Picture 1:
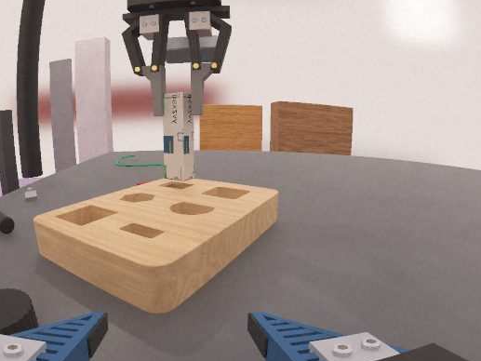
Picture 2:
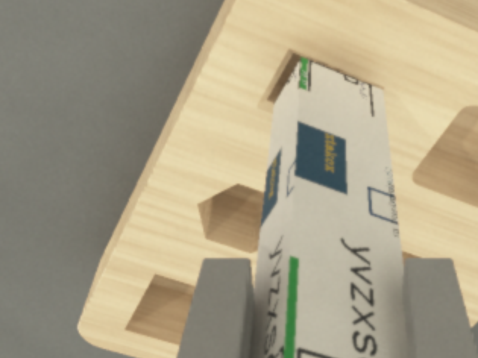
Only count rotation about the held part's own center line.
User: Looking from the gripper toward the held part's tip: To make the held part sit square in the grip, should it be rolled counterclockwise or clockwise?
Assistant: counterclockwise
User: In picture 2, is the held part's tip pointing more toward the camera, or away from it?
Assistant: away
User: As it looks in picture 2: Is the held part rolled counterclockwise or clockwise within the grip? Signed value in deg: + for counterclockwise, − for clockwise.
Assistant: -27
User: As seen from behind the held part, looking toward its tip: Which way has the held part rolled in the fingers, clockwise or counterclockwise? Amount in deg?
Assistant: 27 degrees clockwise
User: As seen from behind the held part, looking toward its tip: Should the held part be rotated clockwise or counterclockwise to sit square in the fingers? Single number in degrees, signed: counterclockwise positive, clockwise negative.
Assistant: 27
